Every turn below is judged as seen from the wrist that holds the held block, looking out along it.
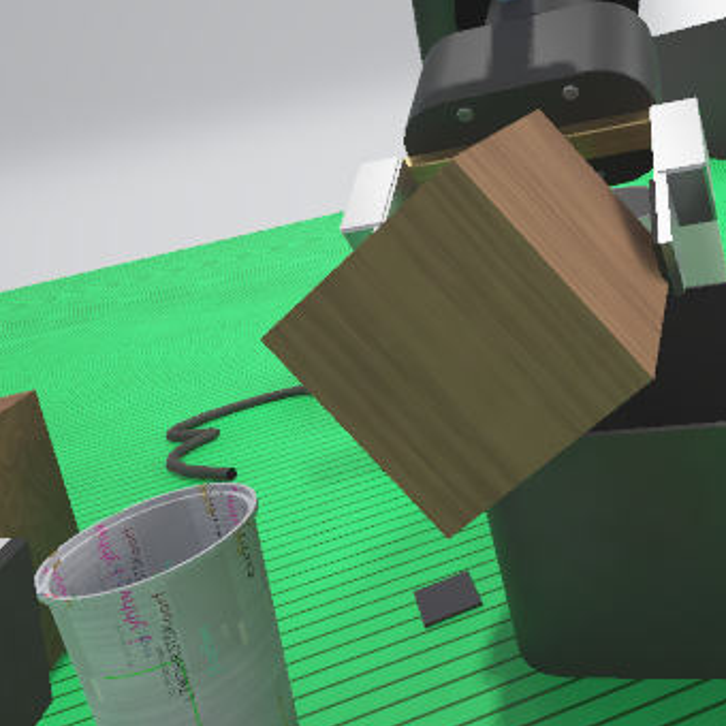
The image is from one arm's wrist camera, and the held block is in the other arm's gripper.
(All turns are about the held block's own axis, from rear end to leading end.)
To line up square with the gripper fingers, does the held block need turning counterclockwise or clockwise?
Counterclockwise
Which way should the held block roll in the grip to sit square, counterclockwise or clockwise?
Counterclockwise
